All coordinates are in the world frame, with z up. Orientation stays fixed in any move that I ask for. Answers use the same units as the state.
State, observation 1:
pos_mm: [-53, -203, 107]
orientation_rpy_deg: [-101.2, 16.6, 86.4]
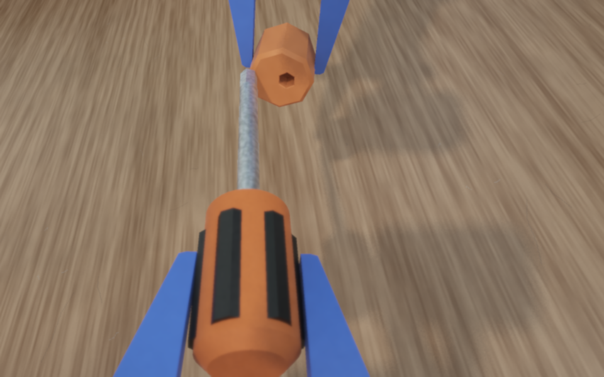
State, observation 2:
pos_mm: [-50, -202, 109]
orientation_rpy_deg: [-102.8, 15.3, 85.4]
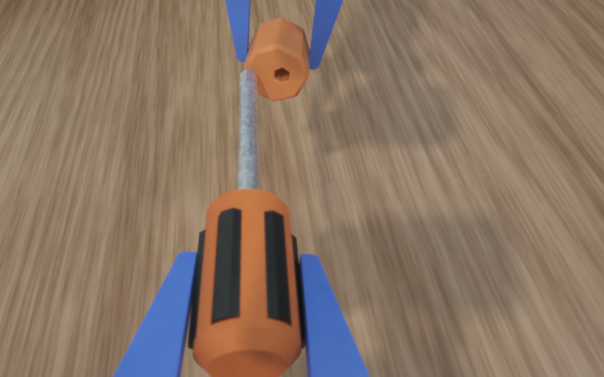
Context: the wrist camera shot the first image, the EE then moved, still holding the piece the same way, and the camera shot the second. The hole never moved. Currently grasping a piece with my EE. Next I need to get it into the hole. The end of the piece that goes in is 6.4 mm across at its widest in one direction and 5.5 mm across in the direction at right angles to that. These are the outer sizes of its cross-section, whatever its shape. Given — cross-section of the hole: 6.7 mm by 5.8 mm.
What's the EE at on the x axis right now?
-50 mm
